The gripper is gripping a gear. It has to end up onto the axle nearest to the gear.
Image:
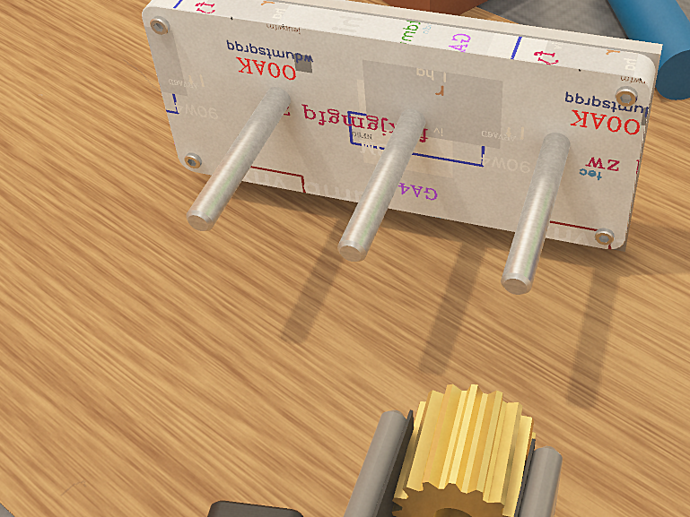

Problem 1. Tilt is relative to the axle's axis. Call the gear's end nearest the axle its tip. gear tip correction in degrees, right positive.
3

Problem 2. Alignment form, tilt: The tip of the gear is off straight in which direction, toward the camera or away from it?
The tip is off straight by 3° away from the camera.

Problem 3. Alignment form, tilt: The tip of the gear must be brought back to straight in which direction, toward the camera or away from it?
The tip must be brought back 3° toward the camera.

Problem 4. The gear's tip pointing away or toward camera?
away
